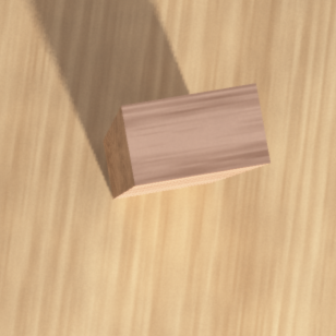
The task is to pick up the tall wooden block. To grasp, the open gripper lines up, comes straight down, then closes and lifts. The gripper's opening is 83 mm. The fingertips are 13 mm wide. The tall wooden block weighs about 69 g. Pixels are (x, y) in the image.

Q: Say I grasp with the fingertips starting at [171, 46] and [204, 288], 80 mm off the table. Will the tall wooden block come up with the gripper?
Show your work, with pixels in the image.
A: Way in: clear.
The fingers overlap it by 25 mm from their tips.
Width at the pads: 27 mm
Once gripped, the pads press on it head-on.
Weight: about 69 g
Center of mass: [173, 150], 1 mm horizontally from the middle of where it's gripped
The pads can hold that.
Answer: Yes
